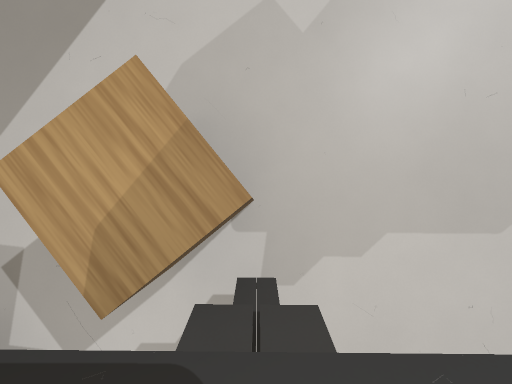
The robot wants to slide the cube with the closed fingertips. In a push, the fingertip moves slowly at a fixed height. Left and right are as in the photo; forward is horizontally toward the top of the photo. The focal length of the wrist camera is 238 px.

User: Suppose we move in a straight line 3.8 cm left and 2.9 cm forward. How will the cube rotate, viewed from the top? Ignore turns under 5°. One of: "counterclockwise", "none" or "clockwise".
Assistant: clockwise

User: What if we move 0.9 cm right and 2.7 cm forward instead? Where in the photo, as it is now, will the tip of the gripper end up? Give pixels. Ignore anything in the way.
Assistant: (275, 237)

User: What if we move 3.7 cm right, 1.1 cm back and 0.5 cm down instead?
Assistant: (335, 320)

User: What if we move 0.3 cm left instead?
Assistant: (248, 299)
